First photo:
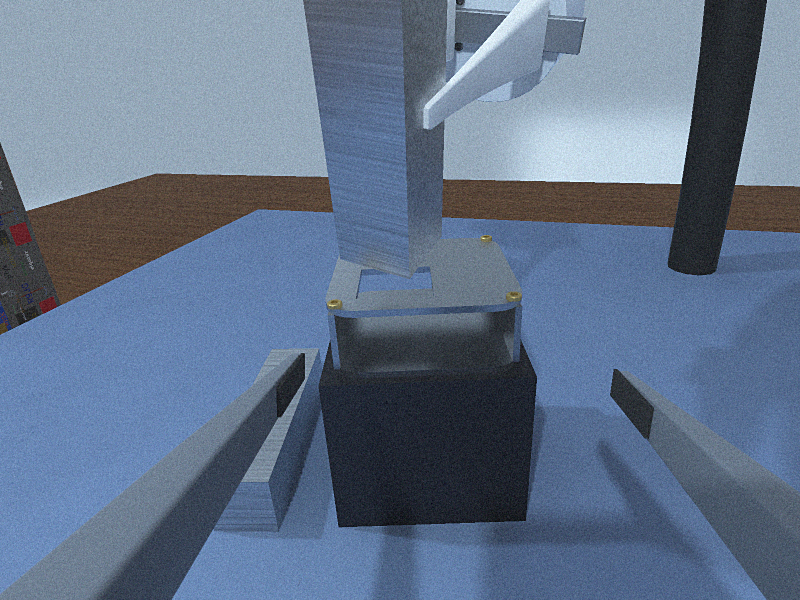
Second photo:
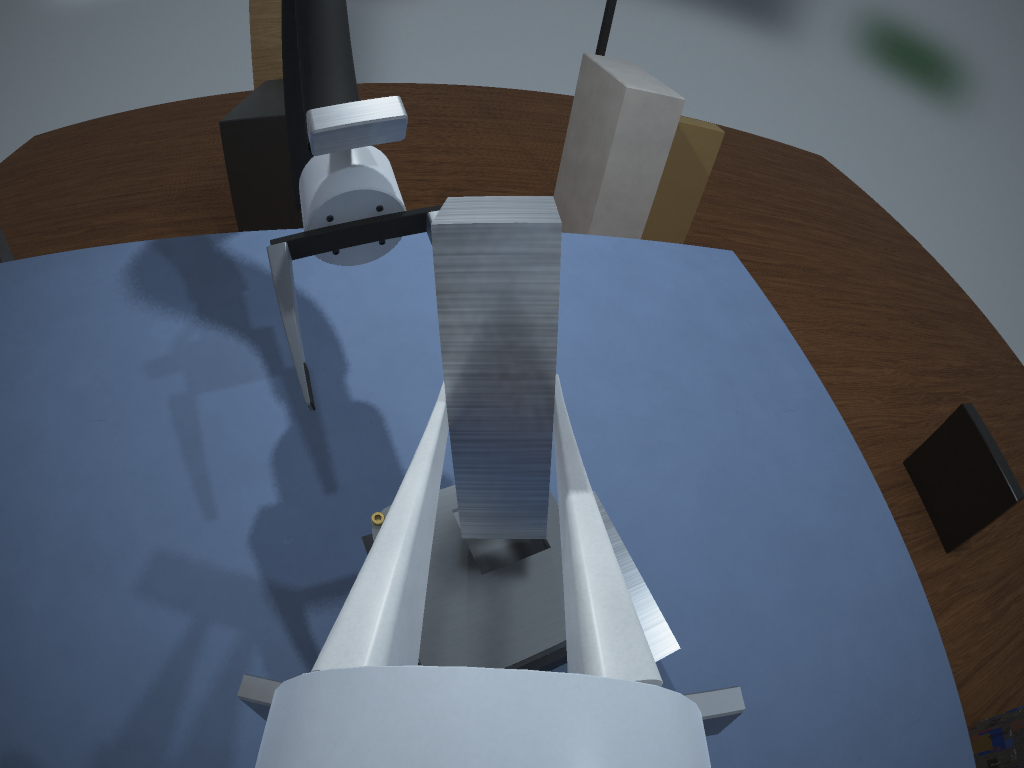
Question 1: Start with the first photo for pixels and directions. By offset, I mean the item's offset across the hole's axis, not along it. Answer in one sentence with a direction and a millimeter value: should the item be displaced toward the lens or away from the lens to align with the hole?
It should be displaced 2.0 mm away from the lens.

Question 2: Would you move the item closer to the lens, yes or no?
No

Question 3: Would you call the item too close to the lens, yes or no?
Yes

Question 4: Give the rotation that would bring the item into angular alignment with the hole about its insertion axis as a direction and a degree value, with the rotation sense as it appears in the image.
anticlockwise 27.2 deg

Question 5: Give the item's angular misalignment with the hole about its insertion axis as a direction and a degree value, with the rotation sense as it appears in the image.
clockwise 27.2 deg

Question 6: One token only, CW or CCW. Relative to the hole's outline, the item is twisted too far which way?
CW

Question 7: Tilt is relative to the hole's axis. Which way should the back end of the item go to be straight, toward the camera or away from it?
Away from the camera, by 16.7°.

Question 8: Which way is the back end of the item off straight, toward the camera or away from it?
Toward the camera, by 16.7°.
